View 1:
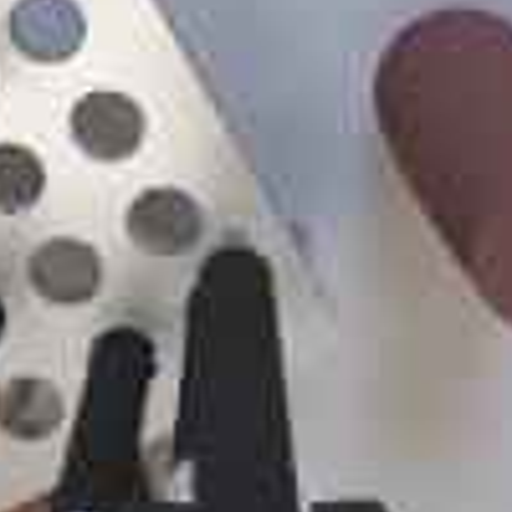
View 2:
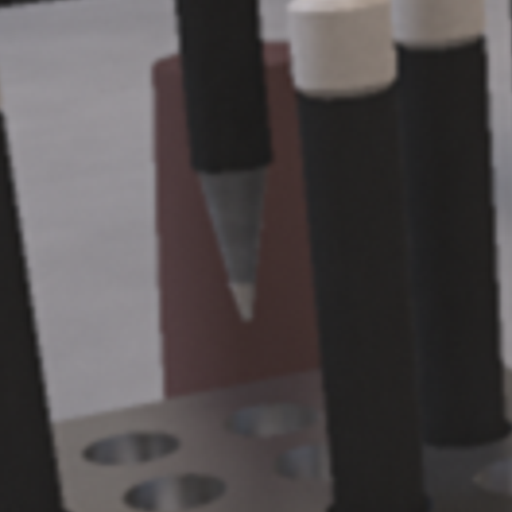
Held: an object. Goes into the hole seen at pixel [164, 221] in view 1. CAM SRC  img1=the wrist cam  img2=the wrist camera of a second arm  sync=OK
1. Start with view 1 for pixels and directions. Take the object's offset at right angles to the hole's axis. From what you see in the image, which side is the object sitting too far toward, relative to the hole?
The right
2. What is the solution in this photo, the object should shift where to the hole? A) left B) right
A
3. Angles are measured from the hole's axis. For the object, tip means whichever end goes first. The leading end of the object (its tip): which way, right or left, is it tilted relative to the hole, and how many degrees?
Left, 2°
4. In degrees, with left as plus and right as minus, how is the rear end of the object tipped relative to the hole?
-2°
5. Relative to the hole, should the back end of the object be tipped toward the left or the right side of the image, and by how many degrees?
Toward the left side, 2 degrees
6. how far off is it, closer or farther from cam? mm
closer, 5.4 mm
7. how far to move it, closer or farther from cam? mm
farther, 5.4 mm
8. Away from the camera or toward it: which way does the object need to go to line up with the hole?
away
